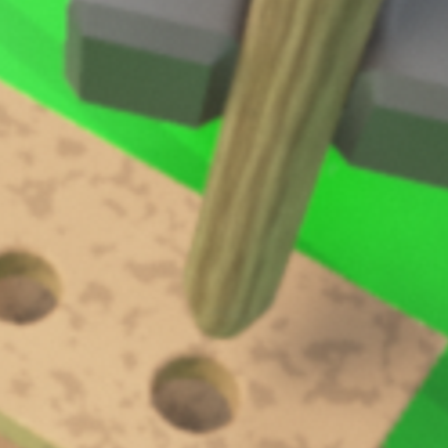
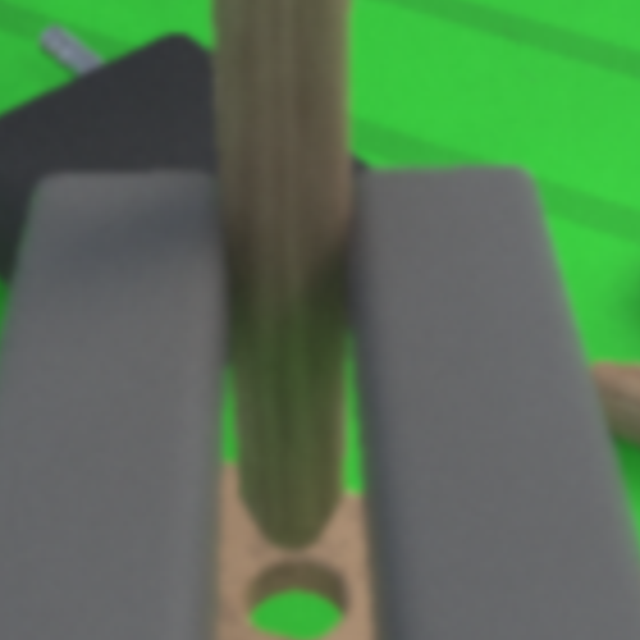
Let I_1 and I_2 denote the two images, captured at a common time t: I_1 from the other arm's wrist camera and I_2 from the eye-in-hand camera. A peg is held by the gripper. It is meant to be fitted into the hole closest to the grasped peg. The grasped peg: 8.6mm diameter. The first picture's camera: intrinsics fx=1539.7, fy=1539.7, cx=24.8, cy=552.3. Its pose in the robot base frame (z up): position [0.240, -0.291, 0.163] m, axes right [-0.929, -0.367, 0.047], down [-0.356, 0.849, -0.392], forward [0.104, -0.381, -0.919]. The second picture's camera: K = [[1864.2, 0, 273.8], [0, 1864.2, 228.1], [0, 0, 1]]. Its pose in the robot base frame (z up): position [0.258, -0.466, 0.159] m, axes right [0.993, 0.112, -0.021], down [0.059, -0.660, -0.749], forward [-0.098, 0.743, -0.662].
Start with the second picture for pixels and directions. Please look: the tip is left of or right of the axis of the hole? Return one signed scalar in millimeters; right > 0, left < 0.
-0.1
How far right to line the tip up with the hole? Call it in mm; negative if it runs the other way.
0.1
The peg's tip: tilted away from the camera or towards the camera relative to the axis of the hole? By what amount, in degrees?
away, 3°
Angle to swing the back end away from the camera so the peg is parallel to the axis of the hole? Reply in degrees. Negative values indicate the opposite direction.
3
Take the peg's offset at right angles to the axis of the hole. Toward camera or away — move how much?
1.6 mm away from the camera.
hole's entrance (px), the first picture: (197, 391)
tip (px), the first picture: (220, 316)
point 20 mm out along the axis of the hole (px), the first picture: (231, 279)
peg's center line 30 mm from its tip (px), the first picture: (290, 86)
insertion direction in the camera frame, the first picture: [-0.05, 0.39, 0.92]
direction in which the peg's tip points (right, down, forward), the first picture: [-0.06, 0.44, 0.90]
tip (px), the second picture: (292, 525)
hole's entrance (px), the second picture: (295, 596)
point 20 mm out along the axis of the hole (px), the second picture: (291, 438)
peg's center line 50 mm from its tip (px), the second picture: (281, 38)
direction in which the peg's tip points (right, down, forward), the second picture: [0.02, 0.71, 0.70]
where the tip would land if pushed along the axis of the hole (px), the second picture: (294, 612)
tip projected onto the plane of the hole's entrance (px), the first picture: (201, 378)
